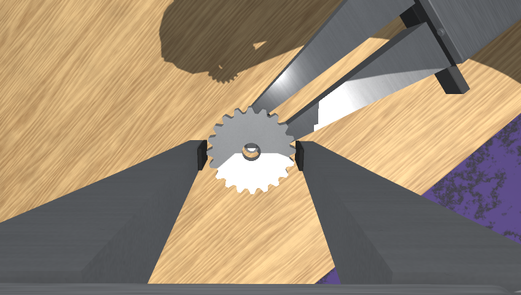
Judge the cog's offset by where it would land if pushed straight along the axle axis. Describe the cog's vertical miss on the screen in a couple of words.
Too far down

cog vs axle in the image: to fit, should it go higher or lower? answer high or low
high
